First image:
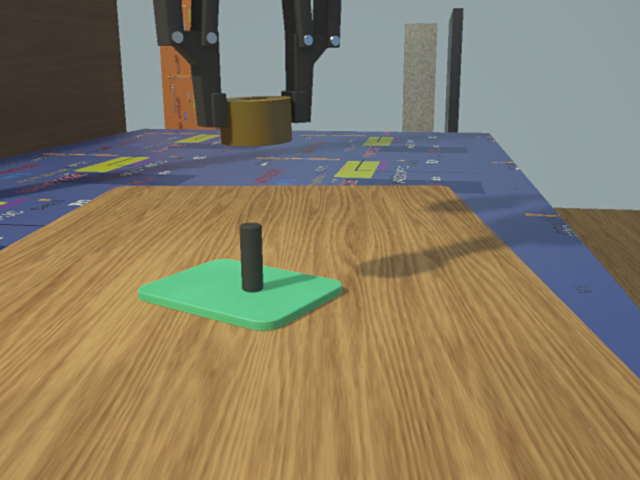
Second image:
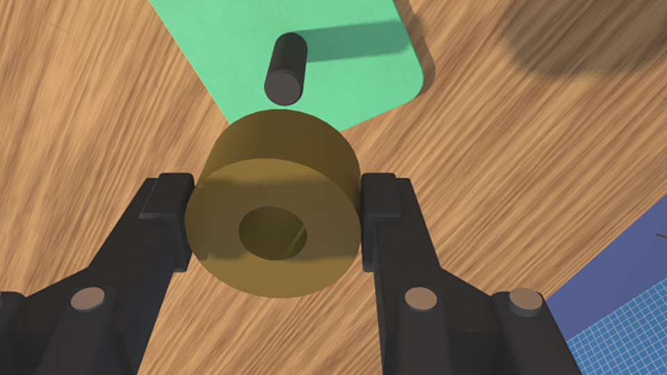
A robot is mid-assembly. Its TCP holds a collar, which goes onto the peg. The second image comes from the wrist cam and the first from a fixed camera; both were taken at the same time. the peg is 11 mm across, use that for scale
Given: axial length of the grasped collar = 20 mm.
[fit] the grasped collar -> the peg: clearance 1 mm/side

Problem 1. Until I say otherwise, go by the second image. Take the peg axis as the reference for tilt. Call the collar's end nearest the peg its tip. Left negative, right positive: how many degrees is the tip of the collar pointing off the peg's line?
2.1°
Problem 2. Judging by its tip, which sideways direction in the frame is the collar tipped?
Right
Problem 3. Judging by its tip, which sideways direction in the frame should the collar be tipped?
Left
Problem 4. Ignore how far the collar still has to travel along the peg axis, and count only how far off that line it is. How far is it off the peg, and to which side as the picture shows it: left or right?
4 mm to the right
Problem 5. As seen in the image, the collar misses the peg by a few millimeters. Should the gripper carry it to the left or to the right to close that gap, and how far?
To the left, 4 mm
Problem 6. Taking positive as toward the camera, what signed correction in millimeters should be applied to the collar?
+3 mm
